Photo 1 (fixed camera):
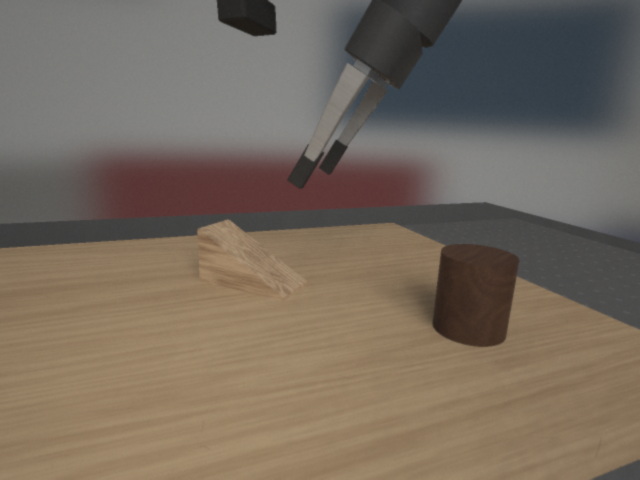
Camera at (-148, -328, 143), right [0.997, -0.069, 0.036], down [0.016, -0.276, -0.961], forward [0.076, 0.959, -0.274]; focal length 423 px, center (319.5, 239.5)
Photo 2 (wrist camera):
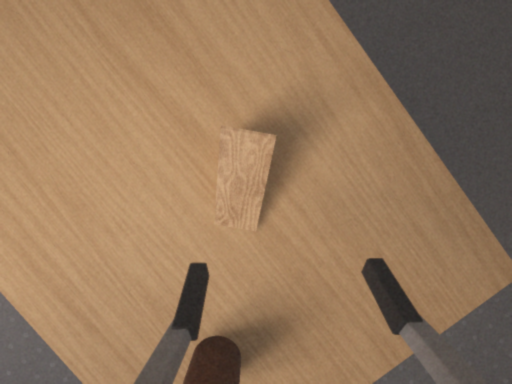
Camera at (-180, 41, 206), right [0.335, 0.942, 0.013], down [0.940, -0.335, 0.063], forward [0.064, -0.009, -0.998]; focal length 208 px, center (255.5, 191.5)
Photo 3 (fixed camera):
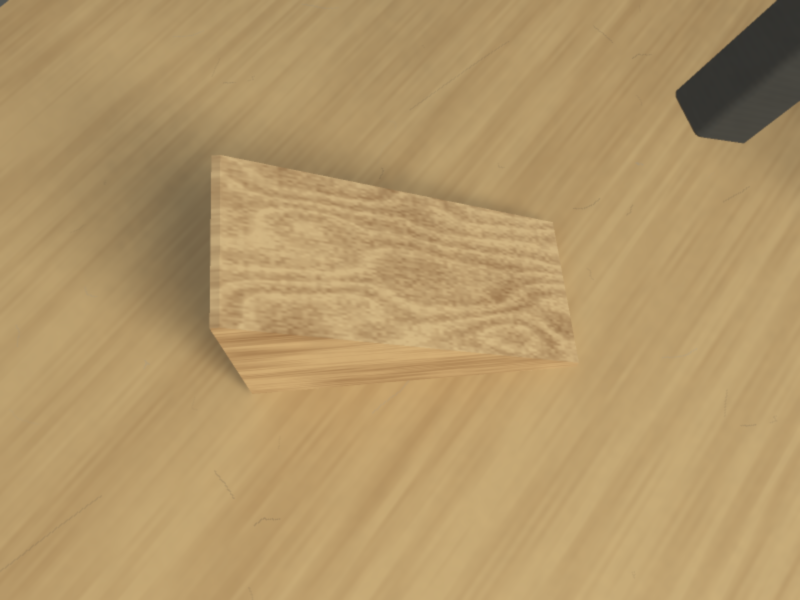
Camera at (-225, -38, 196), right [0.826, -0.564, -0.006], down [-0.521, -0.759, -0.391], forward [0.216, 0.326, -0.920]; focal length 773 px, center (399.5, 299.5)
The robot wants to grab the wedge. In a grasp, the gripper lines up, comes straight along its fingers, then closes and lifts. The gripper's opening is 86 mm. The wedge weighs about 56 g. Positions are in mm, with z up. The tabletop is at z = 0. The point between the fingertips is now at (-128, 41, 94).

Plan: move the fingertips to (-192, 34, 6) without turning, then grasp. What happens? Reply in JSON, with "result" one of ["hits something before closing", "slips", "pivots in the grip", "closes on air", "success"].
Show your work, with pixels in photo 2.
Open fingertips: (197, 170) and (287, 168)
Their height above the table: 6 mm
Way in: clear.
The fingers overlap it by 27 mm from their tips.
Width at the pads: 45 mm
Once gripped, the pads press on it about 10° from head-on.
Weight: about 56 g
Center of mass: (243, 171)
The pads can hold that.
Answer: {"result": "success"}
